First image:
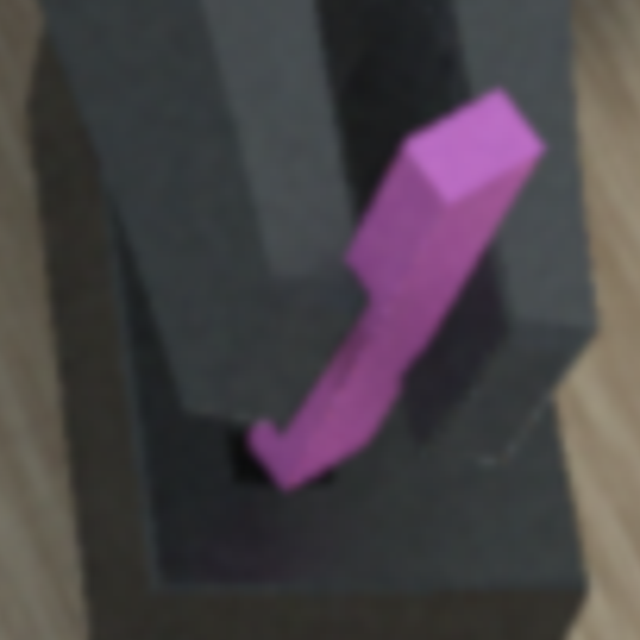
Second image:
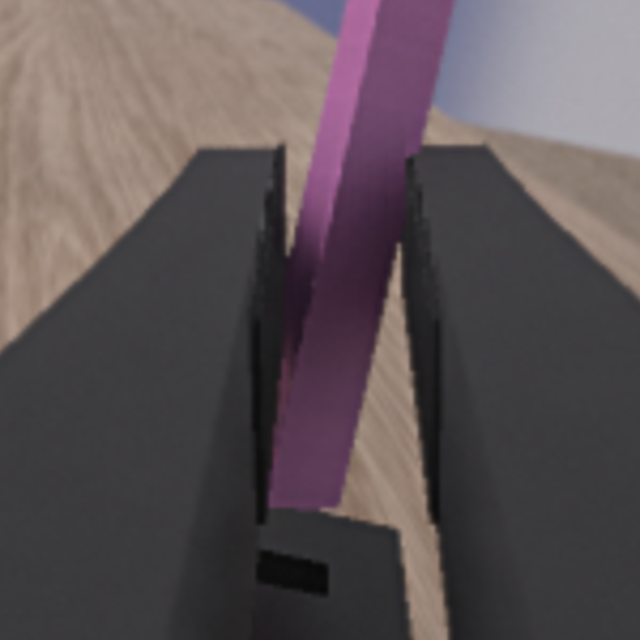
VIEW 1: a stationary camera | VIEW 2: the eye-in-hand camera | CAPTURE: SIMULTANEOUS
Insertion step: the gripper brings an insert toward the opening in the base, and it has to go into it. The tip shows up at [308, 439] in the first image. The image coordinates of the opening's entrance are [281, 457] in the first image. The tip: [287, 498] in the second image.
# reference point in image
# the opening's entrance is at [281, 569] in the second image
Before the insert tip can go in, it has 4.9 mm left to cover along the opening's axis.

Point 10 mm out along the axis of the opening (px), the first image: [309, 373]
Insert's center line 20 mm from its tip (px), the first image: [377, 317]
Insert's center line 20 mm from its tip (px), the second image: [344, 247]
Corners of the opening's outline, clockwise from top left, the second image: [236, 543], [327, 563], [327, 597], [232, 576]
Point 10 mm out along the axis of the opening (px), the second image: [311, 452]
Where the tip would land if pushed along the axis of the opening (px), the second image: [272, 554]
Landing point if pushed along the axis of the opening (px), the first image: [295, 479]
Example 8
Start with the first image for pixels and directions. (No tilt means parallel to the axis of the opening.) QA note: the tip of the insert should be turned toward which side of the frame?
Right
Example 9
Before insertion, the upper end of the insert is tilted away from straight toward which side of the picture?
Right
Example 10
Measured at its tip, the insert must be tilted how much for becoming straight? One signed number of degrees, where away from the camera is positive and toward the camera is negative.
-11°
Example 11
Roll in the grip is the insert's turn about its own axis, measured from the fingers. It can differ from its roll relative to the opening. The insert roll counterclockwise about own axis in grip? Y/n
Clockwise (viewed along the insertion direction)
Yes
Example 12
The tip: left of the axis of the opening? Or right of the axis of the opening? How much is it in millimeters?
1.4 mm right
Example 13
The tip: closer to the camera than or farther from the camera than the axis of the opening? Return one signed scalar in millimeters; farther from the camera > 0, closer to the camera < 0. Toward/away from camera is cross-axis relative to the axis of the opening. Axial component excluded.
-1.5
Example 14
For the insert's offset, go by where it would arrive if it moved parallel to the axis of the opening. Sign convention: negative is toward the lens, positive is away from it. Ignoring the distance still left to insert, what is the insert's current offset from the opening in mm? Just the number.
-1.5
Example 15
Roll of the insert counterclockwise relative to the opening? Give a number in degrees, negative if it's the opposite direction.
31
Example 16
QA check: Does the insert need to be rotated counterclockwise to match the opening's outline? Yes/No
No
